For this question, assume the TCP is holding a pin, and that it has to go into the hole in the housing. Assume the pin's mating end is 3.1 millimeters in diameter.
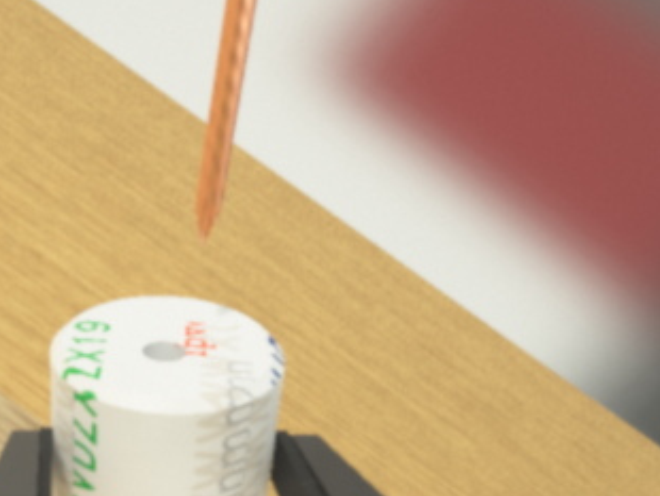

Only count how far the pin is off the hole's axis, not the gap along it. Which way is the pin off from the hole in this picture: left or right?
right
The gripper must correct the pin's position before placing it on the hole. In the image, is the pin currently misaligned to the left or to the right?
To the right
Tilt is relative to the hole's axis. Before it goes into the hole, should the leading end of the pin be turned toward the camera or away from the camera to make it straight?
toward
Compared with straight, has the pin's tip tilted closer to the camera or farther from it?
Farther from the camera.
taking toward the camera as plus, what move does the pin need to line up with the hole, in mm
-2 mm
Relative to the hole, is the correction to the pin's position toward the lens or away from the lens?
Away from the lens
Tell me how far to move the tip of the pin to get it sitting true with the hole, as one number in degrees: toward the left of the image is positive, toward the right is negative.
-4°
